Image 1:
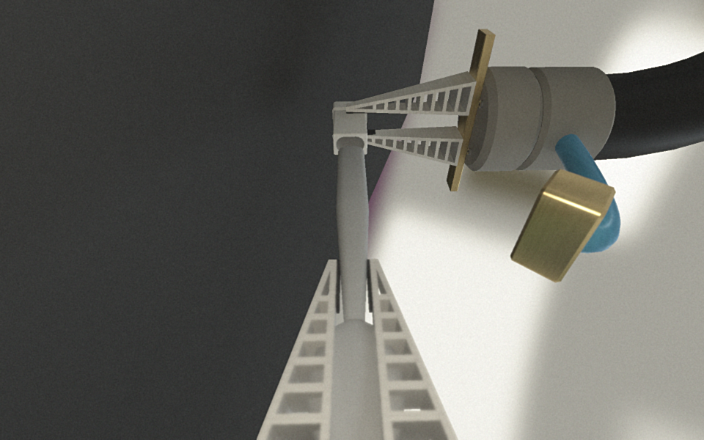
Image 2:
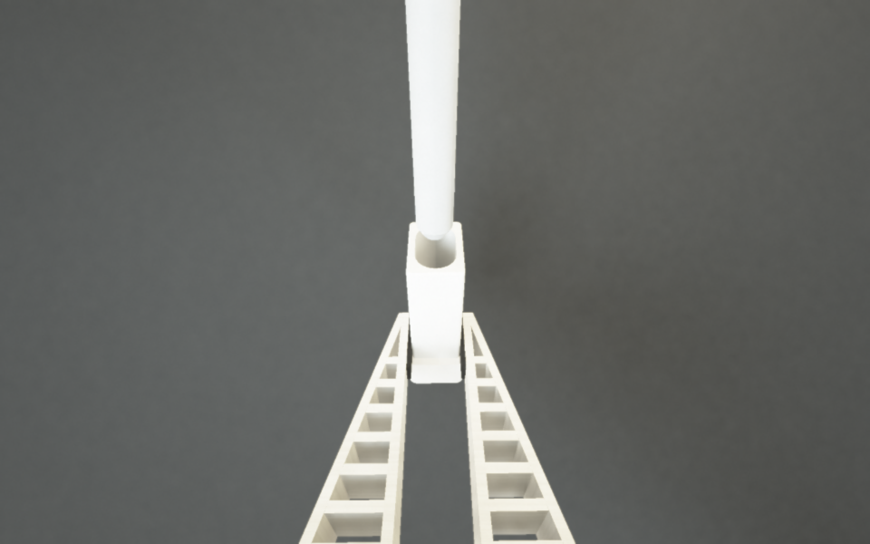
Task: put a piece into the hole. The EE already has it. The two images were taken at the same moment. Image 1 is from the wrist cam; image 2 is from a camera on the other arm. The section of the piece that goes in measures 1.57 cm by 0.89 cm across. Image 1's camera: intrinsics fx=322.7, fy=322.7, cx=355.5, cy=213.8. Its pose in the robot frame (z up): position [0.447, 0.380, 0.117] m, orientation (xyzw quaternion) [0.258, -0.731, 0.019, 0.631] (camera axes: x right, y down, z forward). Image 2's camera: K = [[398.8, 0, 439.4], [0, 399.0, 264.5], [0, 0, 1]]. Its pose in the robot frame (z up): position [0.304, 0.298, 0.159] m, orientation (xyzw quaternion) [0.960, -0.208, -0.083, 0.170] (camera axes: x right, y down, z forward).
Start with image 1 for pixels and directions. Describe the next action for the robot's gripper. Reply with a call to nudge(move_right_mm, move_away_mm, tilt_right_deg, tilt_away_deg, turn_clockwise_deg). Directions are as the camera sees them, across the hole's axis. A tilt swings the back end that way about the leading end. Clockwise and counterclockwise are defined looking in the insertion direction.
nudge(-0.4, -0.2, 0, 0, 0)
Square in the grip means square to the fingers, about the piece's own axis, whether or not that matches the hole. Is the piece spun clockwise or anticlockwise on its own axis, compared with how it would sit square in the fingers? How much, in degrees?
0.0°
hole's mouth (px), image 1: (350,144)
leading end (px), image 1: (350,149)
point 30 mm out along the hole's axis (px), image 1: (350,171)
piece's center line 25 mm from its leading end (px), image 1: (351,172)
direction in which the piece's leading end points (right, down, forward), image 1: [-0.02, -0.65, 0.76]
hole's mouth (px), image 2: (435,245)
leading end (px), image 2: (434,228)
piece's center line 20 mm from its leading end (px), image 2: (434,155)
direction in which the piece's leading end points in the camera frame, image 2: [0.00, 0.73, 0.68]
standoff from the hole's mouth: 6.2 mm
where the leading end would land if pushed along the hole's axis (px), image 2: (434,246)
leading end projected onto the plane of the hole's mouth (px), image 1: (350,144)
